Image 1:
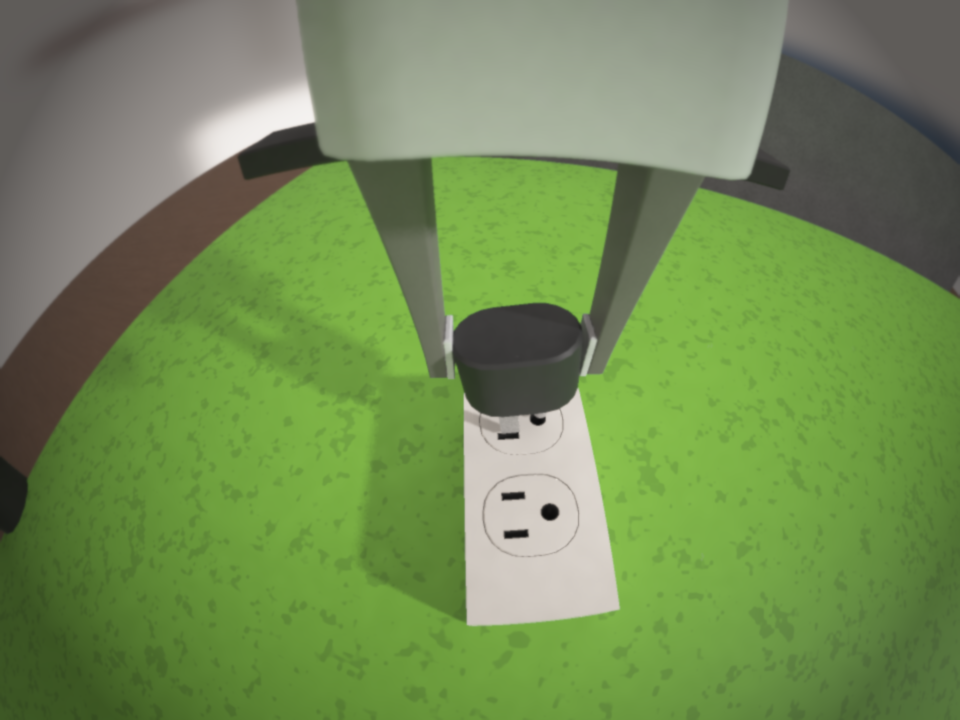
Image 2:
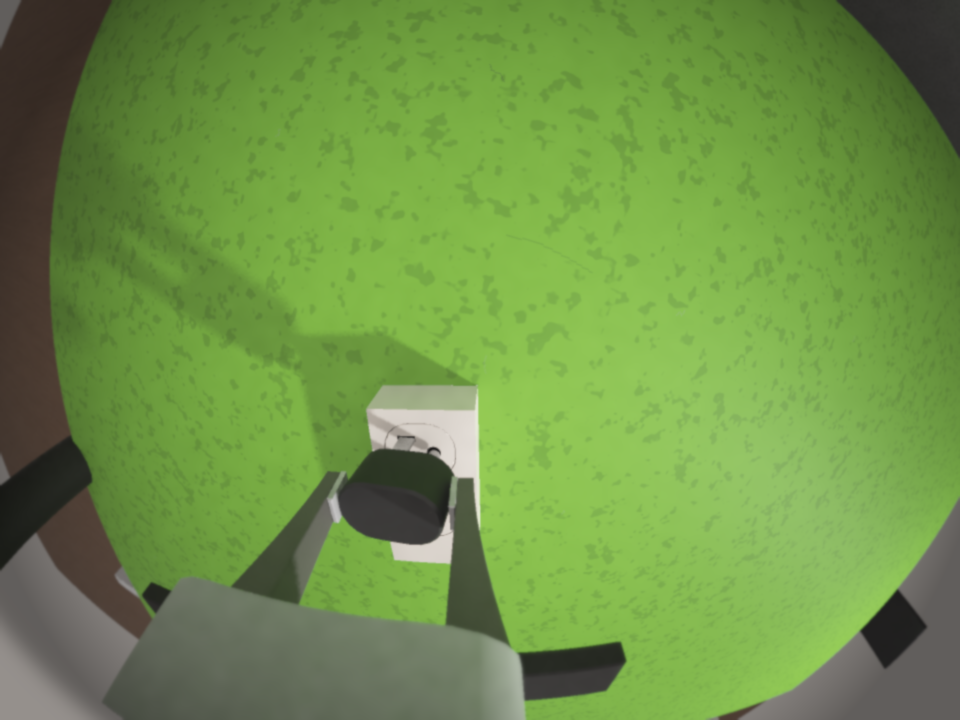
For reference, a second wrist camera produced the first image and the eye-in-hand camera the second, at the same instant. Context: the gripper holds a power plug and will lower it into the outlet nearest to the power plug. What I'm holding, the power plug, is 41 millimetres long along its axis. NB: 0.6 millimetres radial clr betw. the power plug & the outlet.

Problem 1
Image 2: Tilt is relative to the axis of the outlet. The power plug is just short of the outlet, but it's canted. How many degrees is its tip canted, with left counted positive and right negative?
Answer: -6°

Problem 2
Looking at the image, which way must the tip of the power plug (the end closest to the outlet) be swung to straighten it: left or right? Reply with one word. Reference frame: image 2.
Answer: left

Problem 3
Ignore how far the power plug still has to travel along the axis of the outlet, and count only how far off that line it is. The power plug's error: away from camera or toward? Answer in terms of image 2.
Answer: Toward the camera.

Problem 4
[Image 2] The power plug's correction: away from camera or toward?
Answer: Away from the camera.
